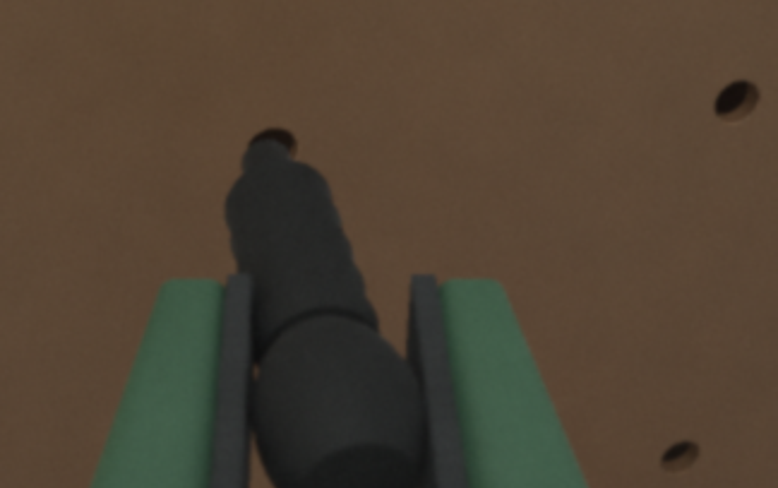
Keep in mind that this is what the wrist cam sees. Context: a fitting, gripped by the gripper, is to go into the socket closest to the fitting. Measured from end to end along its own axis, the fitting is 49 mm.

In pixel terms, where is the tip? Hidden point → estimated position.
[265, 160]

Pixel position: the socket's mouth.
[272, 151]

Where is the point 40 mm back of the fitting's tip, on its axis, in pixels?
[334, 402]

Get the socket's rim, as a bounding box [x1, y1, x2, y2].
[247, 128, 297, 173]

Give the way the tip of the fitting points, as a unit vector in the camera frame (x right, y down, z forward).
[-0.17, -0.38, 0.91]

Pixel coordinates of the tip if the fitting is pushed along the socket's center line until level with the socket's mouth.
[255, 130]

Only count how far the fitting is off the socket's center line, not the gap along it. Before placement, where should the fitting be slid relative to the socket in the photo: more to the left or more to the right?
It should be slid more to the right.

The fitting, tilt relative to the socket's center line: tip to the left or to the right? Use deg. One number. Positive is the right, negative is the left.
1.0

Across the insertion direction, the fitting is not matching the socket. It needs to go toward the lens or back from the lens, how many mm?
Back from the lens, 4 mm.

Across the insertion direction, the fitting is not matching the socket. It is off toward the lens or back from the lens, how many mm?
Toward the lens, 4 mm.
